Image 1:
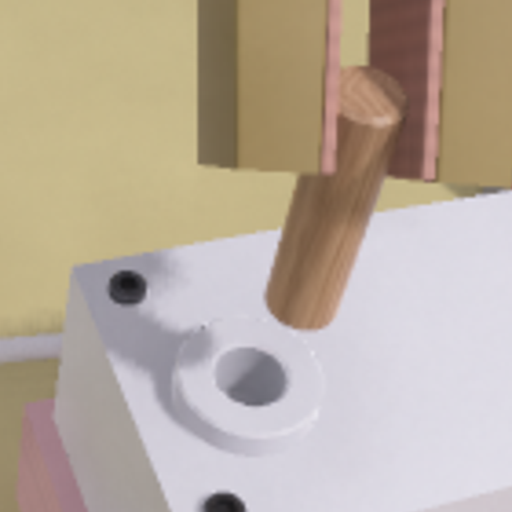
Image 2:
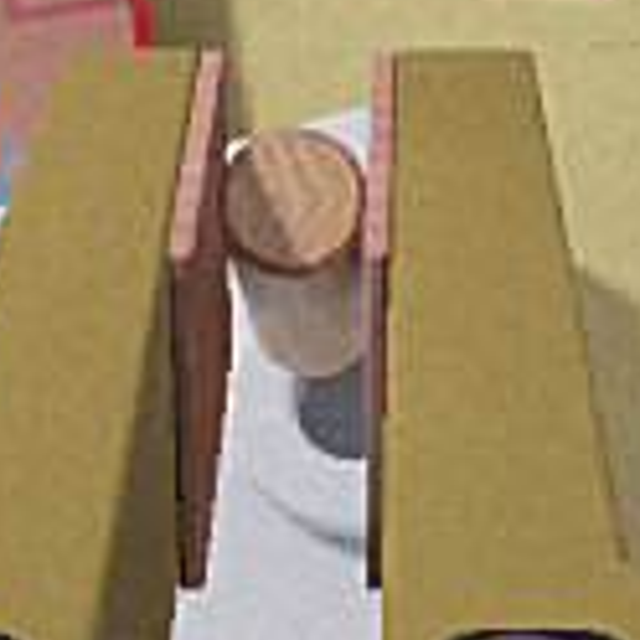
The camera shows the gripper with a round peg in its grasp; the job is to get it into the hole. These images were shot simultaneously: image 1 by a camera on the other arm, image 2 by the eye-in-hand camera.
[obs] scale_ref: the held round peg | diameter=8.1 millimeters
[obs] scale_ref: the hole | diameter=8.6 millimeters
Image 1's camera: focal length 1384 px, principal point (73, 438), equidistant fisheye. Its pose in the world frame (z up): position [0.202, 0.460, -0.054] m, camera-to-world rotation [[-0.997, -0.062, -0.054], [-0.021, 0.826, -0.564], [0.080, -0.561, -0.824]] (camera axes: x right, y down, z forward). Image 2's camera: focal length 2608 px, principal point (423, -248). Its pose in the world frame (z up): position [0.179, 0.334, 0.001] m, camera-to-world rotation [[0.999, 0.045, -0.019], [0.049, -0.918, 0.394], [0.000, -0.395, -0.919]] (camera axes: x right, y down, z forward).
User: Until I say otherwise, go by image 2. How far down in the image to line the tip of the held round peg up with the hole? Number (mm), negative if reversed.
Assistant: 2.5
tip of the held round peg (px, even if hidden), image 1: (300, 304)
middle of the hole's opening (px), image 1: (251, 373)
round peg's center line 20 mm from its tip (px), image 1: (342, 171)
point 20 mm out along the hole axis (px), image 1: (285, 259)
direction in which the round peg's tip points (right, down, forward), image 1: [-0.08, 0.56, 0.82]
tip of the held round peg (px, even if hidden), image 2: (315, 313)
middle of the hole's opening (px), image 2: (355, 395)
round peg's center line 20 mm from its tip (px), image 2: (301, 243)
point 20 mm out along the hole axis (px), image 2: (347, 340)
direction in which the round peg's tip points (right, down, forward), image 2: [0.00, 0.39, 0.92]
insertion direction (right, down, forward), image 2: [0.00, 0.39, 0.92]
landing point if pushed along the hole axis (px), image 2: (323, 358)
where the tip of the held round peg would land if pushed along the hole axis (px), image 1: (271, 391)
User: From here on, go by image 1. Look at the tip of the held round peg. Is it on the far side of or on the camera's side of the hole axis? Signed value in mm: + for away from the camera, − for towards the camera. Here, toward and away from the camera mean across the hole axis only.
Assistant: -1.6
